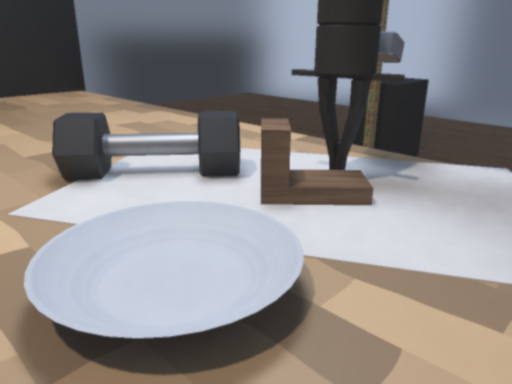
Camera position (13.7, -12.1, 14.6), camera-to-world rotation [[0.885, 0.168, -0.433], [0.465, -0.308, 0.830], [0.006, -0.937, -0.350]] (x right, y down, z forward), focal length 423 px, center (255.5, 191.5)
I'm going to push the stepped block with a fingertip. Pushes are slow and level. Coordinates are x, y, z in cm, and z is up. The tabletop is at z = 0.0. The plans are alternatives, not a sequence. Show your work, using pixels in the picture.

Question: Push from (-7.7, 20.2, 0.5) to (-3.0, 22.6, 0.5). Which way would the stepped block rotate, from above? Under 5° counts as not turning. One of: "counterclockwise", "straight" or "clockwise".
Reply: Center of mass: (296, 171)
Path: (214, 188) to (269, 188)
Looking along the push, its line passes 0.1 cm left of the center of mass.
That leaves almost no lever to turn it.
Answer: straight

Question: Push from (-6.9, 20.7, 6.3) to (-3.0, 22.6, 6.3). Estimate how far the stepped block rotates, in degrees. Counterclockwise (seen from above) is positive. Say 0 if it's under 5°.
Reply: Center of mass: (296, 171)
Path: (223, 129) to (270, 130)
Looking along the push, its line passes 0.1 cm left of the center of mass.
That leaves almost no lever to turn it.
Answer: 0

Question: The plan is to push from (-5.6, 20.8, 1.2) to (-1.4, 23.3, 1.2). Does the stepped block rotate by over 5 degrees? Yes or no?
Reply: Center of mass: (296, 171)
Path: (236, 182) to (287, 182)
The line of the push goes through the center of mass.
That leaves almost no lever to turn it.
Answer: No
